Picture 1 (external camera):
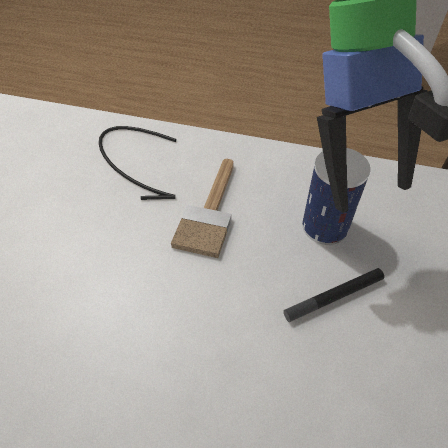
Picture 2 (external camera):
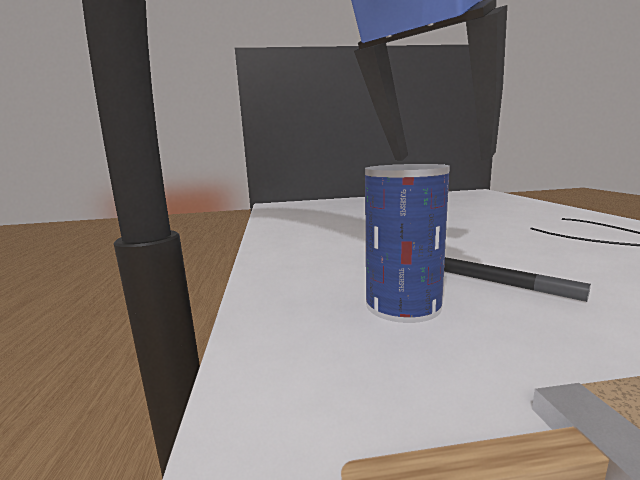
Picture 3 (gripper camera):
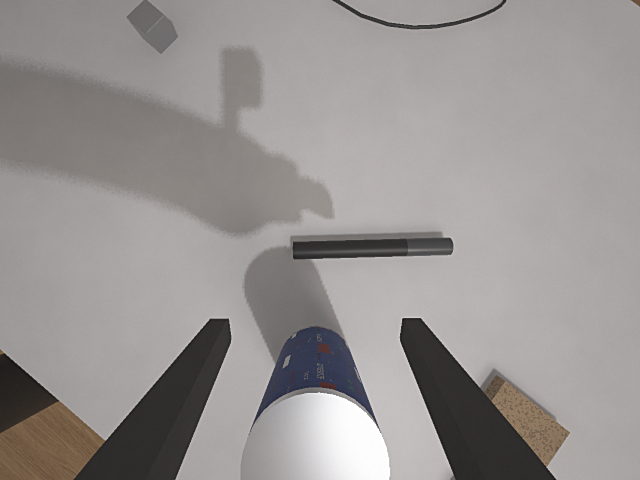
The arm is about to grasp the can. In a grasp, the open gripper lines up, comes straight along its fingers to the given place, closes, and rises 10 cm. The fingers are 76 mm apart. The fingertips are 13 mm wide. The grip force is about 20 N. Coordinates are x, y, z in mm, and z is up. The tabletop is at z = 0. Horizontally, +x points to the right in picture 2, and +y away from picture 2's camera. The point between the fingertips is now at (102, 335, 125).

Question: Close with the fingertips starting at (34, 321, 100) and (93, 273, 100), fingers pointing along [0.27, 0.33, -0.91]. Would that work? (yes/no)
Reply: yes
